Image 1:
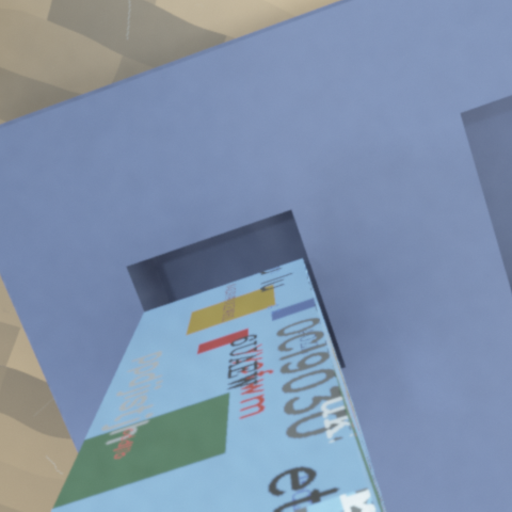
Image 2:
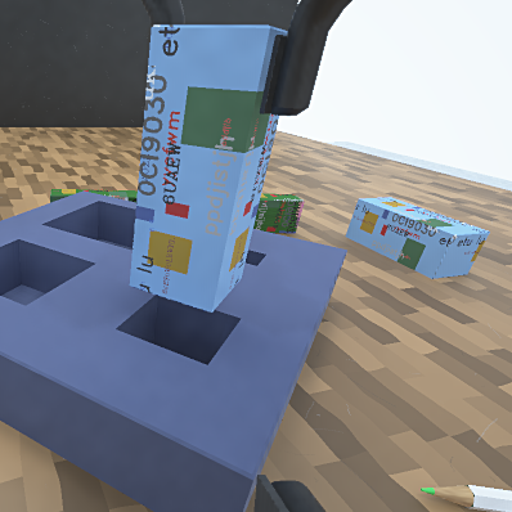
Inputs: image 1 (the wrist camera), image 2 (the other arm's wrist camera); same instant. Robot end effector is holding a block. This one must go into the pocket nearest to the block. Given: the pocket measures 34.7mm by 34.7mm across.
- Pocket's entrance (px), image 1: x=237, y=317
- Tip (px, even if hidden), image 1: x=250, y=359
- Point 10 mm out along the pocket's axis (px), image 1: x=236, y=334
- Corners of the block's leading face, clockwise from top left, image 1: x=148, y=313, x=300, y=261, x=350, y=404, x=203, y=451
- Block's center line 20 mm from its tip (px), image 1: x=250, y=406
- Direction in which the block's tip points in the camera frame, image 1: [0.00, -0.22, 0.98]
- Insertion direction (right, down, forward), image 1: [0.00, -0.21, 0.98]
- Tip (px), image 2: x=186, y=283
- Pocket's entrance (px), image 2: x=180, y=323
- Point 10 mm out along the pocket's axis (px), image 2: x=184, y=300
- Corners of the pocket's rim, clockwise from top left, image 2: x=115, y=329, x=159, y=291, x=241, y=318, x=207, y=365
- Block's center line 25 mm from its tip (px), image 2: x=197, y=215
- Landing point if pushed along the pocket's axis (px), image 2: x=181, y=317
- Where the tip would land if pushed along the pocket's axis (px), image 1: x=250, y=333
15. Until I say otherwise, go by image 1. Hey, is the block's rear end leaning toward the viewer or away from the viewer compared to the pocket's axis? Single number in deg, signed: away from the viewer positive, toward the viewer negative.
0
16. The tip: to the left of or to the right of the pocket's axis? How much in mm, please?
Right, 3 mm
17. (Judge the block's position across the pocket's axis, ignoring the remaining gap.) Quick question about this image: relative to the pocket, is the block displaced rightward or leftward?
It's displaced rightward.
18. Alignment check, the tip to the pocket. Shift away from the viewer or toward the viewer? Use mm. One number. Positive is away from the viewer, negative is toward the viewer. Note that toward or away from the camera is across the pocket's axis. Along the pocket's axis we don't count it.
-3
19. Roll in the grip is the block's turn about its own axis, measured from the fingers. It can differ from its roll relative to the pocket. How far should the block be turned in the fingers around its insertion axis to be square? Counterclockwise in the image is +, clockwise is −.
-19°
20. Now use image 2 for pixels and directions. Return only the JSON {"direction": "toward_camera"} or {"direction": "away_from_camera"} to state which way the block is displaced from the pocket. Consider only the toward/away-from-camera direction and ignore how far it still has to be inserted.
{"direction": "away_from_camera"}
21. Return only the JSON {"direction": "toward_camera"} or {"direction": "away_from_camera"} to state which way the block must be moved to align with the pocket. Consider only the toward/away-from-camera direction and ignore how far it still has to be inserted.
{"direction": "toward_camera"}
